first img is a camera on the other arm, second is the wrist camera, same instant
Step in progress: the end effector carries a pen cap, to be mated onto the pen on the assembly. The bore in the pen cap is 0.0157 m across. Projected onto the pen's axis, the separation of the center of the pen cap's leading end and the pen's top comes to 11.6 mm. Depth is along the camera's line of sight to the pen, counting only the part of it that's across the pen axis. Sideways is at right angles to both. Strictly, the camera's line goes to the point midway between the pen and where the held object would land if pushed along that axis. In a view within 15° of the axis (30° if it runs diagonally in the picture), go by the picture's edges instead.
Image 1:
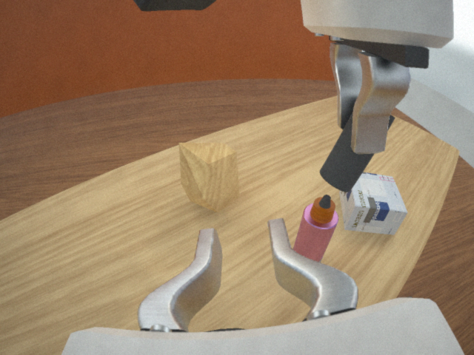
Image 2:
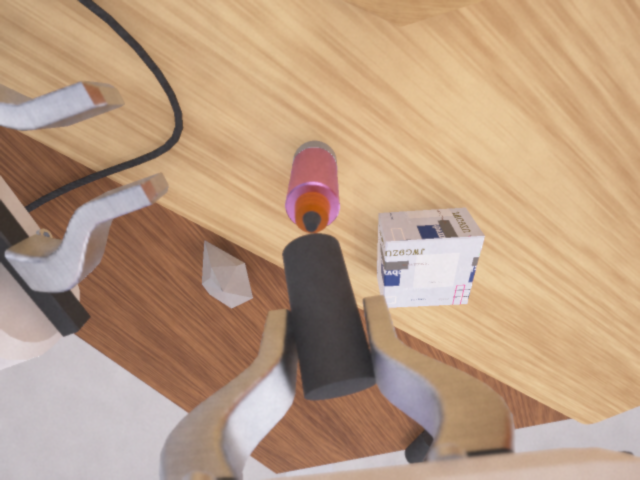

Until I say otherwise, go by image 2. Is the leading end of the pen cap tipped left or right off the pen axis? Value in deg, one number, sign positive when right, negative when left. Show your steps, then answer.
Leading end at (311, 250)
30 mm back along its center line: (330, 336)
If it were straight, that would be at (307, 321)
The difference has a component of 24.3 px right
At about 3.67 px/mm, that's 24.3 / 3.67 = 6.6 mm
Its rear end leans asin(6.6 / 30) = 13° that way, so its leading end points left
=> -13
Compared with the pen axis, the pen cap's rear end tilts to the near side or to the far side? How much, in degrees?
Far side, 17°
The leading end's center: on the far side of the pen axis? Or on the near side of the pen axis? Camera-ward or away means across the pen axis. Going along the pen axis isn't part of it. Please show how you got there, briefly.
Image 2: leading end at (311, 250), pen at (311, 227)
Image 1: leading end at (335, 180), pen at (327, 197)
Let g be the gap along the axis, d the offset away from image 2's camera, and s the offset to the right in image 2
s ≈ 0.4 mm
In image 2 it looks 7.8 mm out along the axis: 0.56 g + 0.83 d = 7.8
In image 1 it looks 9.4 mm out along the axis: 0.78 g + 0.08 d + 0.62 s = 9.4
Solving: g = 11.6 mm, d = 1.6 mm
=> Far side
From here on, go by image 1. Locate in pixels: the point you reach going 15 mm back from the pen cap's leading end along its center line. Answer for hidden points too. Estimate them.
(349, 157)
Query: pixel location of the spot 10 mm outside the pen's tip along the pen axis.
(331, 182)
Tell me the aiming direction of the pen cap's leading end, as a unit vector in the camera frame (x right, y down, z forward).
[-0.36, 0.80, 0.48]
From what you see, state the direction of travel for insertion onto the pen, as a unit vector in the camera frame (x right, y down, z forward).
[-0.01, 0.79, 0.61]
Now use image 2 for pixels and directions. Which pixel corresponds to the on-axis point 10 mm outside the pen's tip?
(310, 244)
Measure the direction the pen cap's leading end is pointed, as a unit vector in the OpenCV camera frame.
[-0.19, -0.80, 0.57]
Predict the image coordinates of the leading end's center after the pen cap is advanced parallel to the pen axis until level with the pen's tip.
(312, 231)
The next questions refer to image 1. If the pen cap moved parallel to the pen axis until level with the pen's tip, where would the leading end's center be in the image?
(329, 197)
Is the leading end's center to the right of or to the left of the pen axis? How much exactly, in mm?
Right, 1.5 mm
